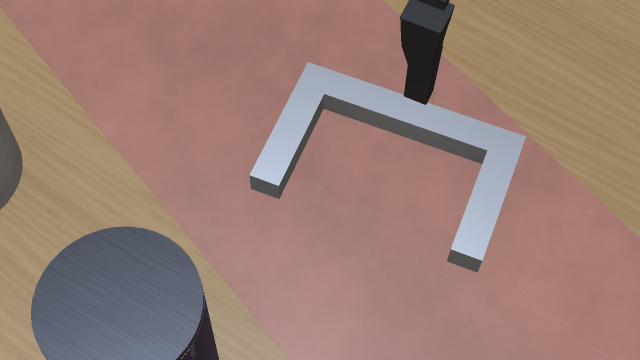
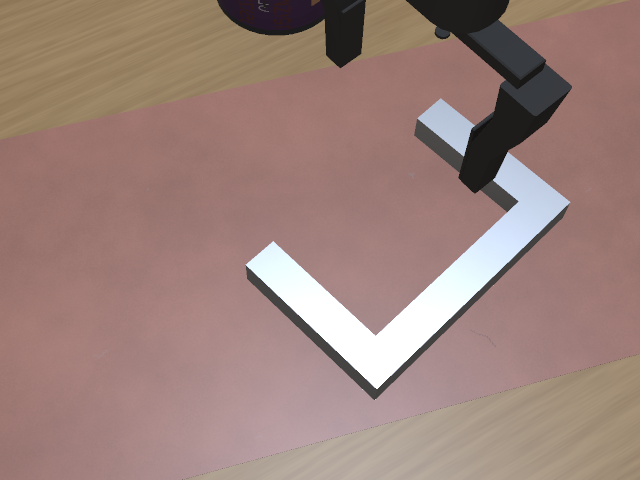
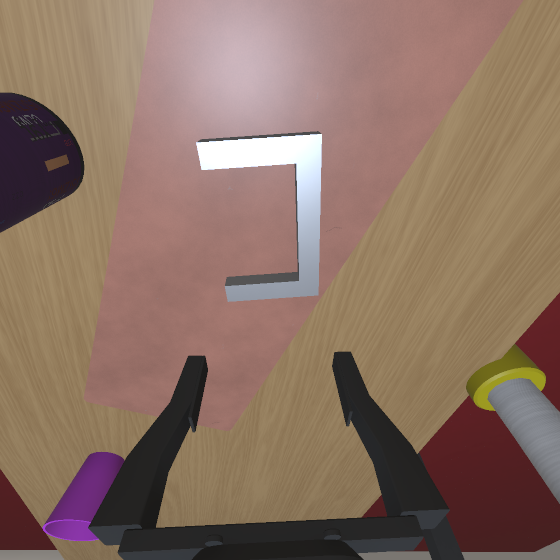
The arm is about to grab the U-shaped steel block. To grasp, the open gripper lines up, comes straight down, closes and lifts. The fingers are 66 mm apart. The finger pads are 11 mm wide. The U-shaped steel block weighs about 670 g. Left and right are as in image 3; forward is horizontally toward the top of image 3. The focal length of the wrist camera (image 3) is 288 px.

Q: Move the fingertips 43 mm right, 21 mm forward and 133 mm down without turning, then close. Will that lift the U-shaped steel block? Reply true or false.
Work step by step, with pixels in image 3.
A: Open fingertips: (279, 223) and (354, 223)
Their height above the table: 6 mm
Way in: clear.
The fingers overlap it by 10 mm from their tips.
Width at the pads: 18 mm
Once gripped, the pads press on it head-on.
Weight: about 670 g
Center of mass: (282, 226), 23 mm horizontally from the middle of where it's gripped
The pads can hold that.
Answer: true
